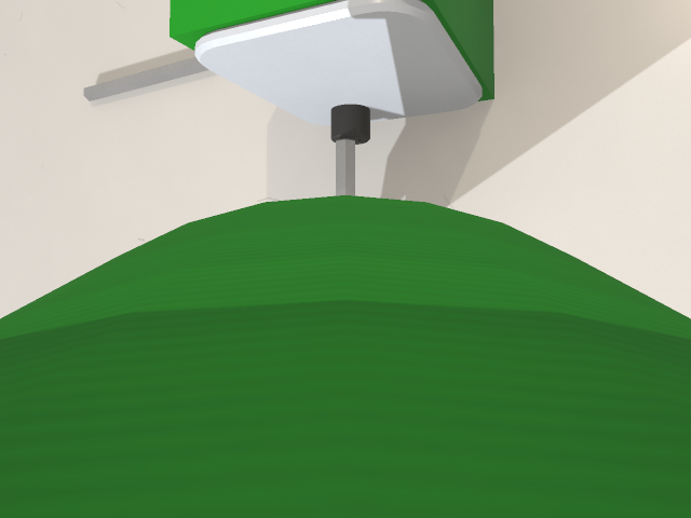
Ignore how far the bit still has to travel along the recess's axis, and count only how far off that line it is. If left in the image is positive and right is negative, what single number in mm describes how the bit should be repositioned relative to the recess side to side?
-1.3 mm
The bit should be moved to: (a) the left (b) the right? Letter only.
b
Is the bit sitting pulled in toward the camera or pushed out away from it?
Pulled in toward the camera, 3.8 mm.
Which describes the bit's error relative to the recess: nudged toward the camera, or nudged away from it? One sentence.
It's nudged toward the camera.
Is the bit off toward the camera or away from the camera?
toward the camera
